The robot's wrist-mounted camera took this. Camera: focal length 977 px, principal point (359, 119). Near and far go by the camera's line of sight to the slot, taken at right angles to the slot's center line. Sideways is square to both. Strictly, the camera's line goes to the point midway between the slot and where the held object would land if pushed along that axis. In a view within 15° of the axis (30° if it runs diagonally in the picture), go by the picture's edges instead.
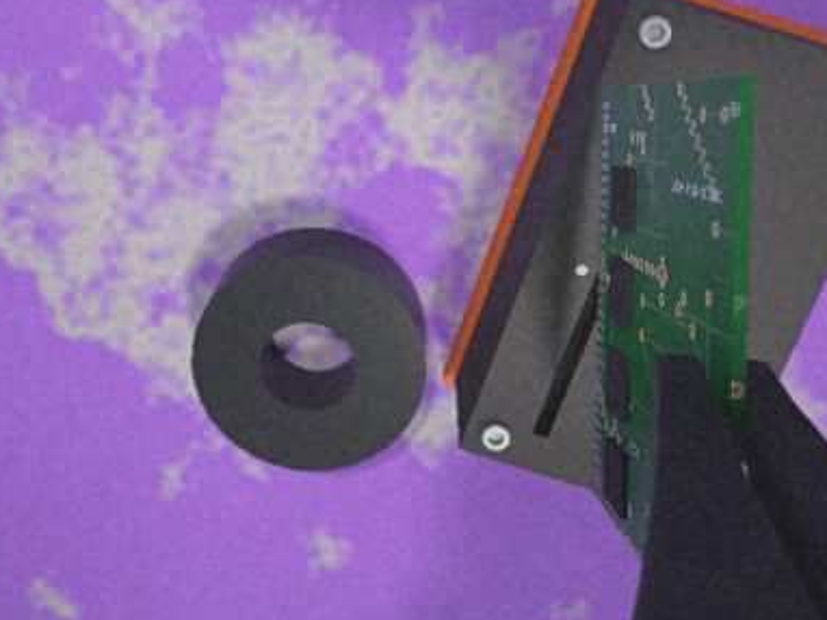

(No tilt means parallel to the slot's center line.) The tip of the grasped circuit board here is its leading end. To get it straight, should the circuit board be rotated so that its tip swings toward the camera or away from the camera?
Toward the camera
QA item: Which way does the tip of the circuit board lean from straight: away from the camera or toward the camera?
The tip leans 11° away from the camera.
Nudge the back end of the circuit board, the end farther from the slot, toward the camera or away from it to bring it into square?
Away from it
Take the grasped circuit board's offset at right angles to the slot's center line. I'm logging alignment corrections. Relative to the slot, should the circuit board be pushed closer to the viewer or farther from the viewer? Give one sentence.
It should be pushed farther from the viewer.
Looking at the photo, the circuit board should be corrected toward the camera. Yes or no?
No
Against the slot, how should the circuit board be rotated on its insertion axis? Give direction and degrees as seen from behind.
Clockwise 16°
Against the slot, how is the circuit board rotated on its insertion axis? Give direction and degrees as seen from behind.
Anticlockwise 16°
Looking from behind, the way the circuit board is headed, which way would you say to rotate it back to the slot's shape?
Clockwise.
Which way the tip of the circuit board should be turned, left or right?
It should be turned to the right.
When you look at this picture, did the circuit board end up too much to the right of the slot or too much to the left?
left
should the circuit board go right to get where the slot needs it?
yes
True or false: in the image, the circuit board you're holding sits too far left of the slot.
True
